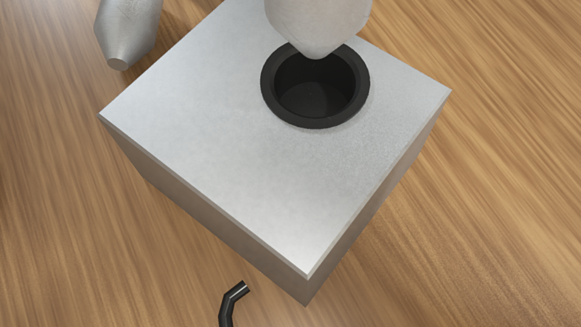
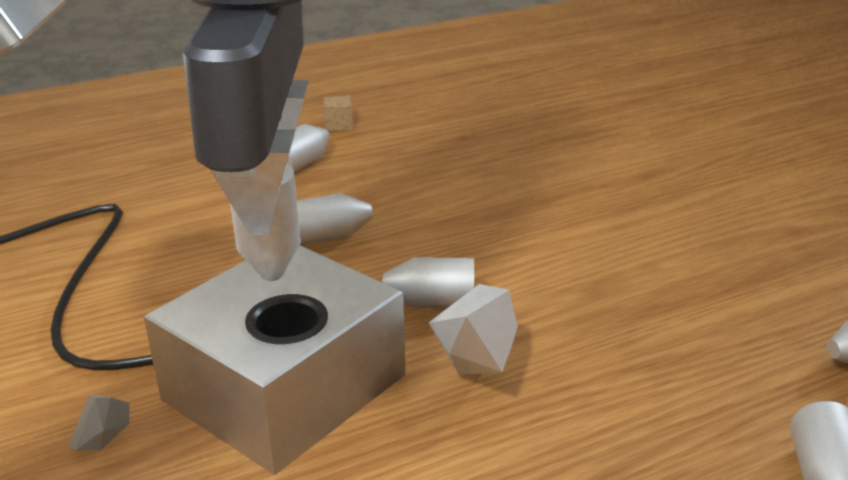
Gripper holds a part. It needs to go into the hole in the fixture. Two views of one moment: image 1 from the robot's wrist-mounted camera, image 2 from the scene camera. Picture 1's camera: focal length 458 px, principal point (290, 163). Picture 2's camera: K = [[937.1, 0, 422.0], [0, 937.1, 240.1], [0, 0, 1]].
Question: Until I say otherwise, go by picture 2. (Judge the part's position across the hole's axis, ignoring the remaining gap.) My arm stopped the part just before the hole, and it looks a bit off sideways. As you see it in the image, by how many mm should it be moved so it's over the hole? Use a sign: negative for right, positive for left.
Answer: -4.3 mm
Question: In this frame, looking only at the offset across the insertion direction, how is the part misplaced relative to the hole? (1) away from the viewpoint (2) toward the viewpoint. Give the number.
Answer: 1
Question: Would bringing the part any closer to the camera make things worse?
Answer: No
